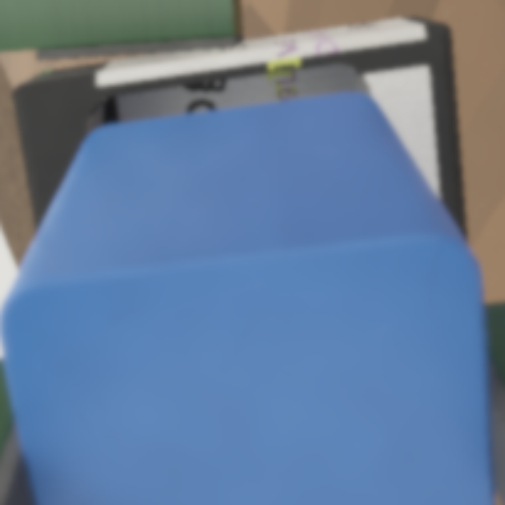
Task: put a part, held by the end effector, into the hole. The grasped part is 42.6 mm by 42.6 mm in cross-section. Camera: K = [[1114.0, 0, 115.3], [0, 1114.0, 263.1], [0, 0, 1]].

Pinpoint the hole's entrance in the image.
x=240, y=219

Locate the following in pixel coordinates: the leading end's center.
x=245, y=251

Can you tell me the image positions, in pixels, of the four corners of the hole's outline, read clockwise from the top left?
x=80, y=99, x=369, y=57, x=395, y=335, x=122, y=366

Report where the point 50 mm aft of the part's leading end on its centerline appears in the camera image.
x=252, y=410

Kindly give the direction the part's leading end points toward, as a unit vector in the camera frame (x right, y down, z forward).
[0.09, -0.34, 0.94]

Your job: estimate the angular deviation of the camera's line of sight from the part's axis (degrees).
19.1 deg

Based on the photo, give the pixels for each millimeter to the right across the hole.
6.2

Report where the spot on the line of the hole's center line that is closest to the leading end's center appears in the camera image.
x=241, y=250

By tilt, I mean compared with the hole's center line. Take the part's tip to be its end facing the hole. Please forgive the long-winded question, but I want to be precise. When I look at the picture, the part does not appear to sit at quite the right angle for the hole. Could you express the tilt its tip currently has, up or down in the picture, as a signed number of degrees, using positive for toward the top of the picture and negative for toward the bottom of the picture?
+5.0°

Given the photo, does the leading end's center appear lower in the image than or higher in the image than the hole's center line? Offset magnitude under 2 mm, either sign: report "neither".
neither
